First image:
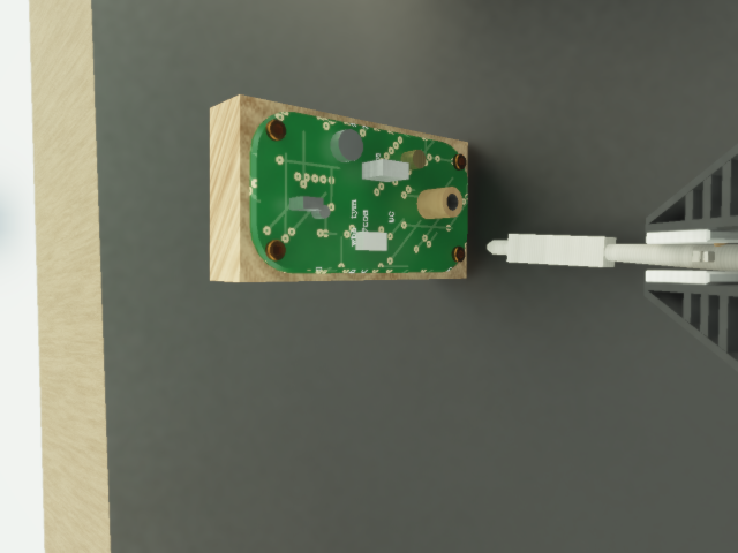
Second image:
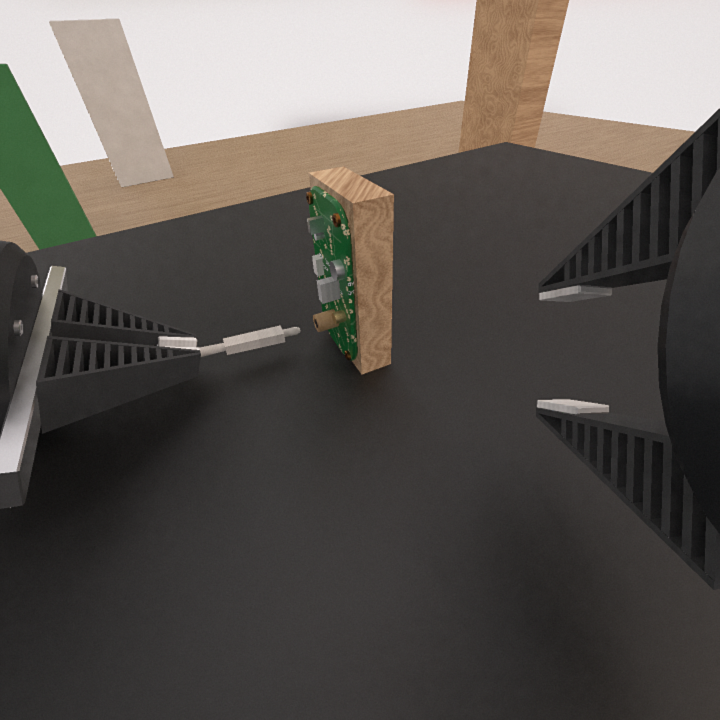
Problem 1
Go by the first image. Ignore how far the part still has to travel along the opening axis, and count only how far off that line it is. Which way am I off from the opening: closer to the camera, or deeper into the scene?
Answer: Deeper into the scene.
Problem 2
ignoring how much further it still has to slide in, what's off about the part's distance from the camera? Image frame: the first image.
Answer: it's too far
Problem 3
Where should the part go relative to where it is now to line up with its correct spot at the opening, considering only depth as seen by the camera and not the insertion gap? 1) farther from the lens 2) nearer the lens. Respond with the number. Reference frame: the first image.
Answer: 2
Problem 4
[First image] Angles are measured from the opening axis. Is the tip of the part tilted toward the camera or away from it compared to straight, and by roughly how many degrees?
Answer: Away from the camera, 4°
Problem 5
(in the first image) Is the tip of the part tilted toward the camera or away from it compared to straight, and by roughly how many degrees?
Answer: Away from the camera, 4°
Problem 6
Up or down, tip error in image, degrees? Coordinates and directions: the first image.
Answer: Up 3°
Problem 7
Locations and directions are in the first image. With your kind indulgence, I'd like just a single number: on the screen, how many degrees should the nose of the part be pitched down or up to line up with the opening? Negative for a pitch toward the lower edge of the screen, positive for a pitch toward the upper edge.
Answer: -3°
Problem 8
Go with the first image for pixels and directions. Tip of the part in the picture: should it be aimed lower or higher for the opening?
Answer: lower
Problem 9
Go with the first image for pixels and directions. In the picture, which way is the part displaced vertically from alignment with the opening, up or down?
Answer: Down
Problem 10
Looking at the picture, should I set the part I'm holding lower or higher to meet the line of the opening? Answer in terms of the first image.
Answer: higher
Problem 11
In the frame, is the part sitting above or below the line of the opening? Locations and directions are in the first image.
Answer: Below
